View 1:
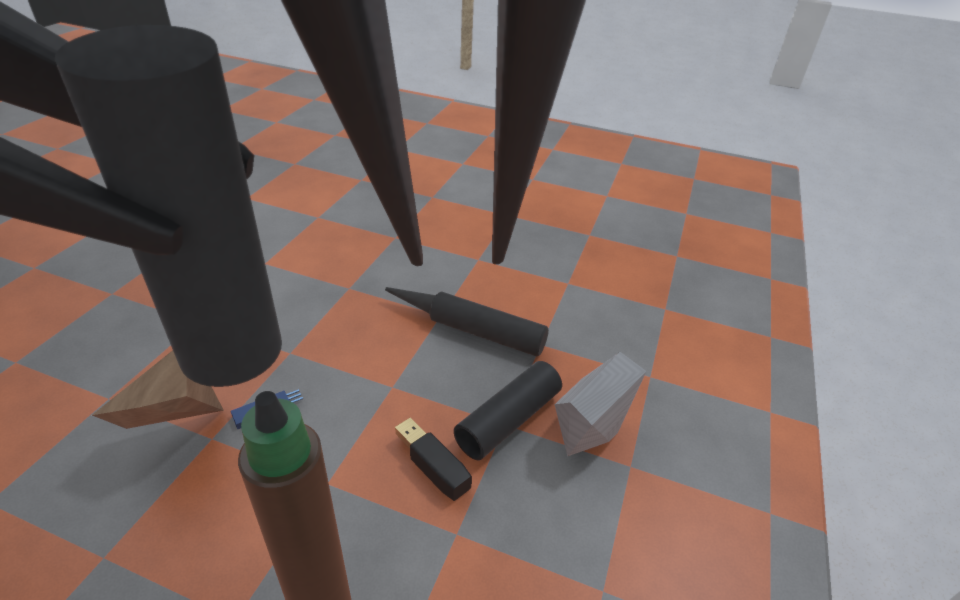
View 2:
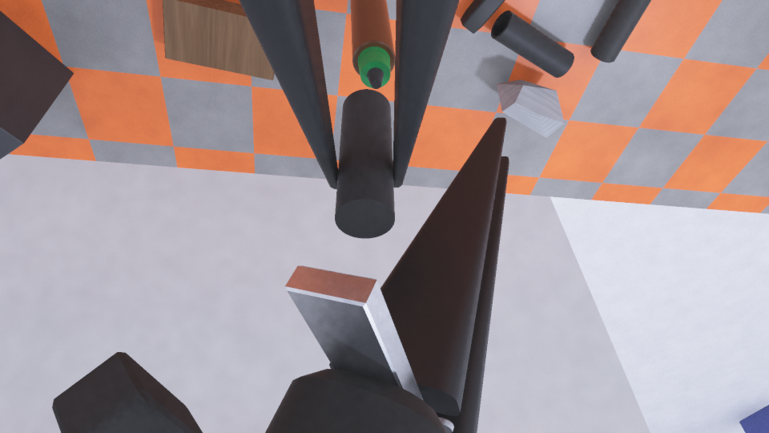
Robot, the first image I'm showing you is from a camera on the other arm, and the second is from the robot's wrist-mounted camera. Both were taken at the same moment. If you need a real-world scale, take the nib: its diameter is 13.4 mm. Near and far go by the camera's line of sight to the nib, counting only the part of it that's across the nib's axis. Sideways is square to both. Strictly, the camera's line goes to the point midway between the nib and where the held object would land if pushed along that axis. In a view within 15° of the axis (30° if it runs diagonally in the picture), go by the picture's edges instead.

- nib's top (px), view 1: [265, 398]
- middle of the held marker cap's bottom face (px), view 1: [231, 349]
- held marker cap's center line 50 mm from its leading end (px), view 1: [146, 73]
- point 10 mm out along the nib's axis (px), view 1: [256, 363]
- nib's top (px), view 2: [376, 84]
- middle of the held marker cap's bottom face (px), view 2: [366, 109]
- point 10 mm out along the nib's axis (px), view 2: [377, 99]
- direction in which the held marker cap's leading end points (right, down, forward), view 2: [-0.01, -0.75, 0.66]
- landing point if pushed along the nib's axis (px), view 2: [364, 82]
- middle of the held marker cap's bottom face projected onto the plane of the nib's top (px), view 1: [250, 413]
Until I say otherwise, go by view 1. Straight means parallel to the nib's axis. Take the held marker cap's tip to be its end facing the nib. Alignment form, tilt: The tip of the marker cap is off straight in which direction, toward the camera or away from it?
The tip is off straight by 3° away from the camera.
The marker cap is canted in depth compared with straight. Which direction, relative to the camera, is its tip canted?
Away from the camera
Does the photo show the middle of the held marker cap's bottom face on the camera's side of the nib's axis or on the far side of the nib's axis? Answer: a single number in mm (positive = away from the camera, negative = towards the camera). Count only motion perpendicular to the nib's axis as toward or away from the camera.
-2.9
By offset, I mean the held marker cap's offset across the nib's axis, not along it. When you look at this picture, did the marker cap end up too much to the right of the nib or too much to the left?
left
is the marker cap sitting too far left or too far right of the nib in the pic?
too far left
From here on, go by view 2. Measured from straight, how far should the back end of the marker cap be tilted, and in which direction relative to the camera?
2°, toward the camera
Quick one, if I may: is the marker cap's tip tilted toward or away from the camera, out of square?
Toward
